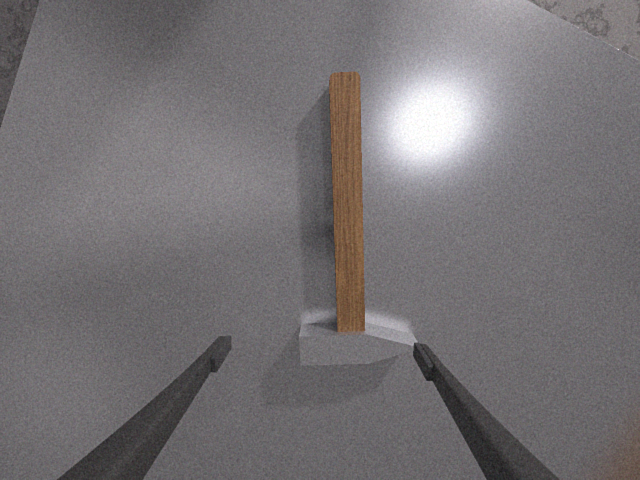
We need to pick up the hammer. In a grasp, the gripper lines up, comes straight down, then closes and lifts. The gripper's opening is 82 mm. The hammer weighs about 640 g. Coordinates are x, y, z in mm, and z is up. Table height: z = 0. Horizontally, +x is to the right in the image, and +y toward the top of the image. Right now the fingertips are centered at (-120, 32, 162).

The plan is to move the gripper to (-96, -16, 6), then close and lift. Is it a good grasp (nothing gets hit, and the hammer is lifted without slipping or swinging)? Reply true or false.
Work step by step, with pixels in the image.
Open fingertips: (306, 313) and (389, 316)
Their height above the table: 6 mm
Way in: clear.
The fingers overlap it by 15 mm from their tips.
Width at the pads: 26 mm
Once gripped, the pads press on it head-on.
Weight: about 640 g
Center of mass: (347, 327), 10 mm horizontally from the middle of where it's gripped
The pads can hold that.
Answer: true
